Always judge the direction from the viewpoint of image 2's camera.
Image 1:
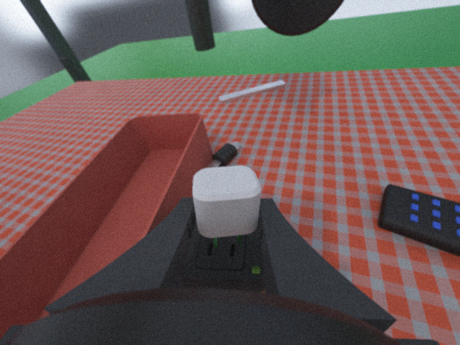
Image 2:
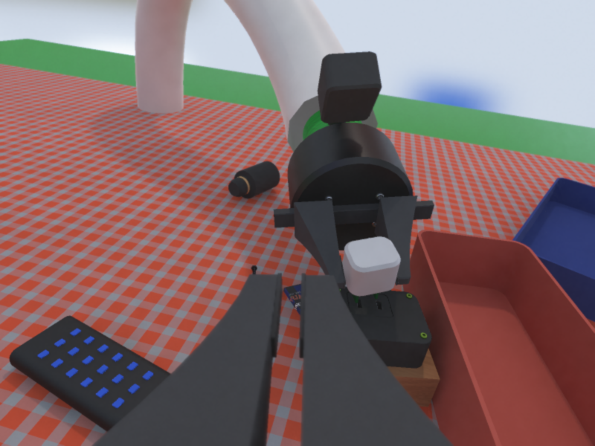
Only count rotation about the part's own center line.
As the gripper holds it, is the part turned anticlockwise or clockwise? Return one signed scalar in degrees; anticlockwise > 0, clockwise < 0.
9

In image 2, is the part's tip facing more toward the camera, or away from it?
away
